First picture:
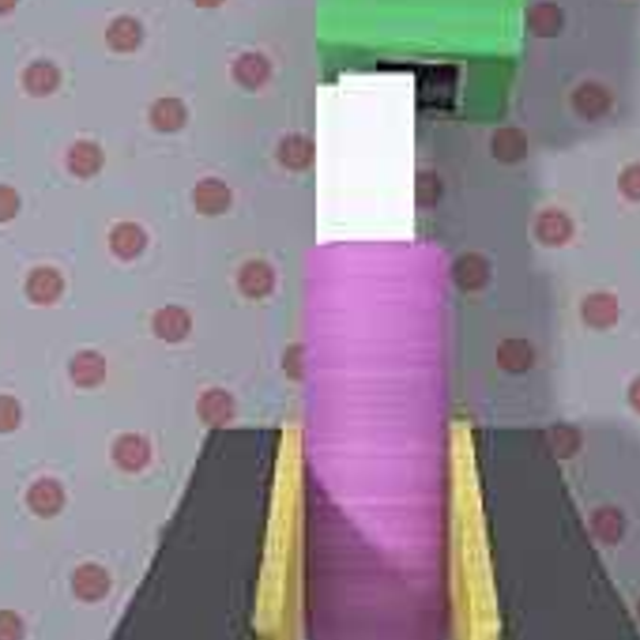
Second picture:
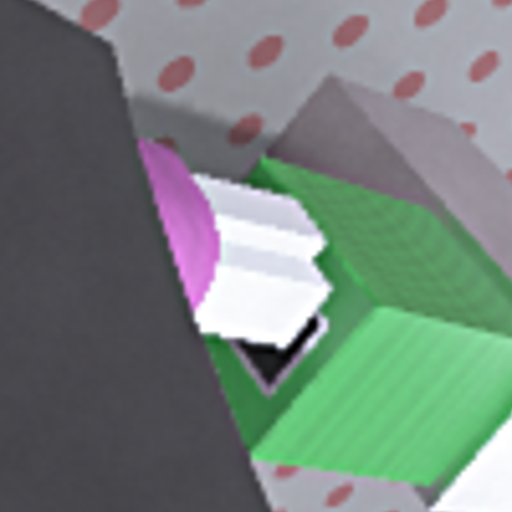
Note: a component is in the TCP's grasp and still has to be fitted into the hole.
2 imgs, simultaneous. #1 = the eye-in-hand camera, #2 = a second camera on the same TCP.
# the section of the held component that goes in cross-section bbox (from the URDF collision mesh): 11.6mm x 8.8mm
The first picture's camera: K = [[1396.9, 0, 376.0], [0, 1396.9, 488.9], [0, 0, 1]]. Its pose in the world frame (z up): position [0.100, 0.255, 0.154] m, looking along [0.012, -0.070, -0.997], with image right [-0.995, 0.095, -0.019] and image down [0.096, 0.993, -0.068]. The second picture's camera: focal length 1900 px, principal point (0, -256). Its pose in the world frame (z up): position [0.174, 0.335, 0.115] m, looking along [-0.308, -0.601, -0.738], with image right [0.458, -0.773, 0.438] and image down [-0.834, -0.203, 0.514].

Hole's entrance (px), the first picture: (417, 87)
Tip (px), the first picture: (376, 92)
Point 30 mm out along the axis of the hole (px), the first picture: (397, 410)
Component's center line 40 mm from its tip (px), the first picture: (376, 526)
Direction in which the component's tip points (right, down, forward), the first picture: [0.00, -1.00, 0.02]
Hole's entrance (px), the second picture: (255, 303)
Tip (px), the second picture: (275, 267)
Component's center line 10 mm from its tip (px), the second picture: (195, 250)
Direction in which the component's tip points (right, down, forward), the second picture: [0.75, 0.31, 0.59]
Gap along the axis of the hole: 0.6 mm
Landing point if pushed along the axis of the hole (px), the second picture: (279, 268)
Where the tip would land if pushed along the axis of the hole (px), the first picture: (376, 86)

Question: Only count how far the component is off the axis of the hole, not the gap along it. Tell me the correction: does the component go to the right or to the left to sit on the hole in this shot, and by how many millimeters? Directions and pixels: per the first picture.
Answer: To the right, 3.7 millimeters

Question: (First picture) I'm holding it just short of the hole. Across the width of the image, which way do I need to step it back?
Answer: To the right.

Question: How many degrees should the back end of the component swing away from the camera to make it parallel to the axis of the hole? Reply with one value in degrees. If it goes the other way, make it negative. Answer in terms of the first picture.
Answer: -3

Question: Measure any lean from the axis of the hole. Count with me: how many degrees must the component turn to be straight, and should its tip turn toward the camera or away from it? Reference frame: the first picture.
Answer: 3 degrees, away from the camera.

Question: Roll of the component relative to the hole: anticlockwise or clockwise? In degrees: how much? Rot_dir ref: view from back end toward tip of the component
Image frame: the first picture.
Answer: Clockwise, 1°
